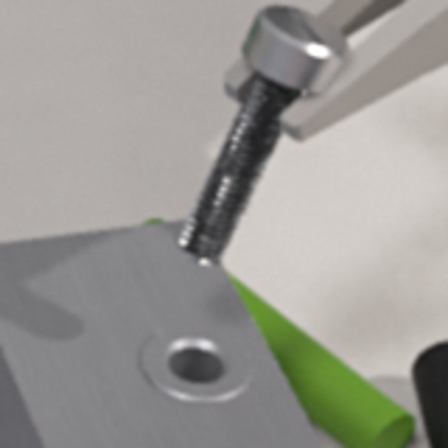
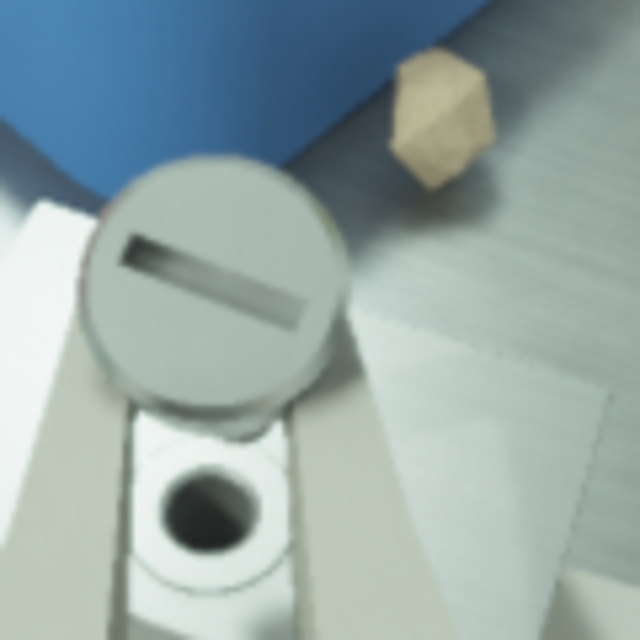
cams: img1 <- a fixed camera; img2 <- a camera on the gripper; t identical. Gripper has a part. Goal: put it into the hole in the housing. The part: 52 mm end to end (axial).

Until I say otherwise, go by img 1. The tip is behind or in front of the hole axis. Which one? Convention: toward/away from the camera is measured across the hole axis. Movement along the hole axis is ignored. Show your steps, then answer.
Img 1: tip at (197, 252), hole at (196, 361)
Img 2: tip at (237, 403), hole at (209, 510)
Let g be the gap along the axis, d the offset away from img 1's camera, and s the offset to the right in img 1
s ≈ -3.4 mm
In img 1 it looks 21.3 mm out along the axis: 0.74 g + 0.67 d = 21.3
In img 2 it looks 11.5 mm out along the axis: 0.41 g - 0.73 d - 0.54 s = 11.5
Solving: g = 27.0 mm, d = 1.9 mm
=> behind
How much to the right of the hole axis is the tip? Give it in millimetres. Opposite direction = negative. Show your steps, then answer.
Tip at (197, 252), hole at (196, 361)
Gap along the axis ≈ 27.0 mm
Pushed straight in, it lands at (180, 352)
Its miss has a component of 17.2 px to the left
Scale that way ≈ 4.99 px/mm
Offset = 17.2 / 4.99 = 3.4 mm
=> -3.4
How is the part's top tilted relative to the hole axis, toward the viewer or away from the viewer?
away
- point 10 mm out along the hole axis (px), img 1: (203, 325)
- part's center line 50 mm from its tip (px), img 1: (301, 37)
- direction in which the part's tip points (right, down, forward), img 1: [-0.29, 0.84, 0.46]
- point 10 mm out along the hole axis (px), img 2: (207, 476)
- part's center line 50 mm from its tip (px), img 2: (213, 290)
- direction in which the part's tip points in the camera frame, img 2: [0.05, 0.39, 0.92]
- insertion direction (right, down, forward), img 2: [0.03, 0.69, 0.73]
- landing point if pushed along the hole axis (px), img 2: (239, 504)
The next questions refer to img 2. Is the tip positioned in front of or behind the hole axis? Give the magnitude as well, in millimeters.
behind, 0.6 mm
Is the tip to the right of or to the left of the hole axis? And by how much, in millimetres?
right, 3.9 mm
